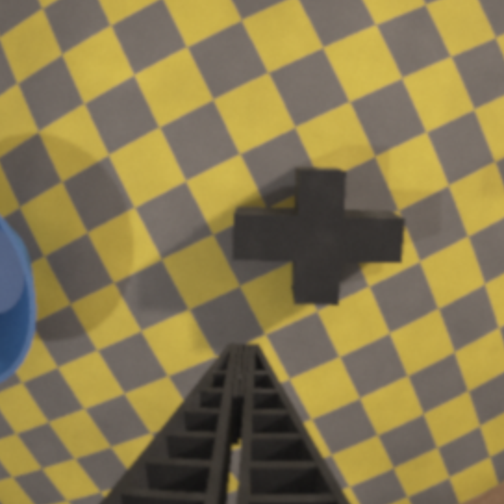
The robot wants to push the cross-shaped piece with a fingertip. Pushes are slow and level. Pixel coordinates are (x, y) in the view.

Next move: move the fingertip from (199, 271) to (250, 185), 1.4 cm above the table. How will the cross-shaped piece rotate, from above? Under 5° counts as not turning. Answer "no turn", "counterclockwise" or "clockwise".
clockwise

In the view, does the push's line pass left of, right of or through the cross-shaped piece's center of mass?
Left of it

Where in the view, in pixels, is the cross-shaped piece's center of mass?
(317, 234)

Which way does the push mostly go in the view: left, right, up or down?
up
